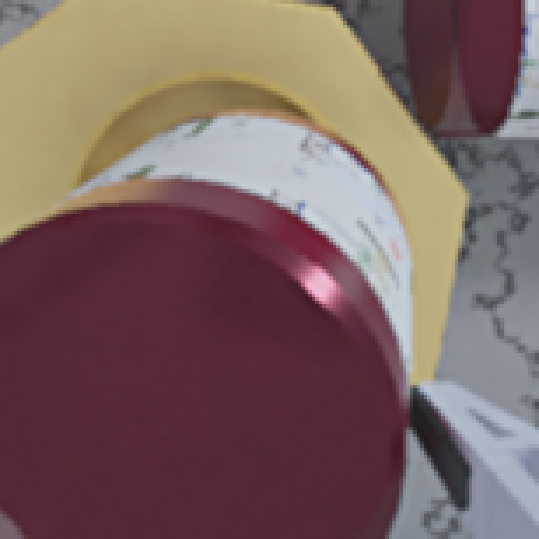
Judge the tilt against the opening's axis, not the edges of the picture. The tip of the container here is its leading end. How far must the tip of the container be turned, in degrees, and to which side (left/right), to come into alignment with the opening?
13 degrees, left
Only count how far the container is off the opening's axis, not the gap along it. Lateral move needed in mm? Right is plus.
-4 mm
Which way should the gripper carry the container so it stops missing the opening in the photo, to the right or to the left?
It should carry it to the left.
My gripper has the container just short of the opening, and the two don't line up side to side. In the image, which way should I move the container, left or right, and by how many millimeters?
Left, 4 mm
